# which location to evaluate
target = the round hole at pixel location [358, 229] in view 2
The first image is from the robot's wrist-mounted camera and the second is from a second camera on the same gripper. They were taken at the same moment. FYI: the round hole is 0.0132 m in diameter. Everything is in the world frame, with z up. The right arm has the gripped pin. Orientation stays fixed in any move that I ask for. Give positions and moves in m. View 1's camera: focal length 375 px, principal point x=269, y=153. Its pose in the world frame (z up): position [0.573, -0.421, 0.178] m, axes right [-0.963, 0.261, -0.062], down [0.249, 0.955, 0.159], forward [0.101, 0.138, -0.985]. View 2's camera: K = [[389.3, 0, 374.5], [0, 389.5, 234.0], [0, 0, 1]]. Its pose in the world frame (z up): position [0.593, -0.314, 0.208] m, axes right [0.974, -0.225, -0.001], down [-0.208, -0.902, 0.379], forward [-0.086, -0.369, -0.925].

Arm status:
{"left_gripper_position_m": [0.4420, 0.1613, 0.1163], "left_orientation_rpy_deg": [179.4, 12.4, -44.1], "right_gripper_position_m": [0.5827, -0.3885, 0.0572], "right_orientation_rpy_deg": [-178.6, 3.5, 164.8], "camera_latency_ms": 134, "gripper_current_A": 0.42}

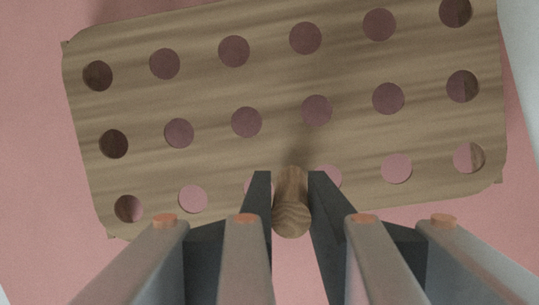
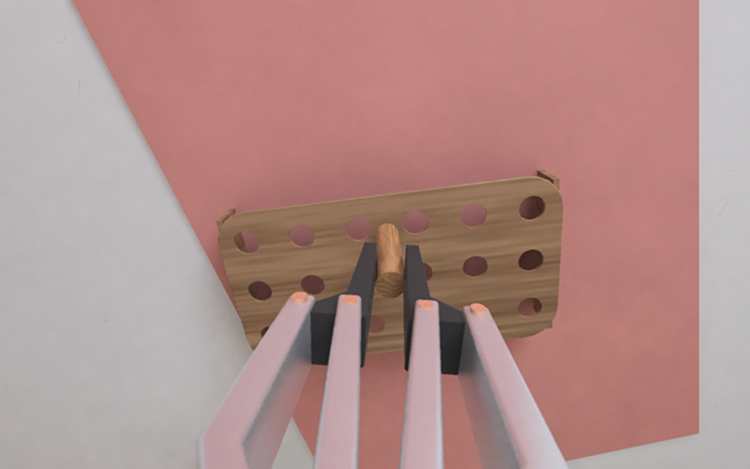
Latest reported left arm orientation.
[179.4, 12.4, -44.1]
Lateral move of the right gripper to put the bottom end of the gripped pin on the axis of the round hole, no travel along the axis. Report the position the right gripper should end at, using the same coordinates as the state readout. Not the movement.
[0.5687, -0.3837, 0.0572]
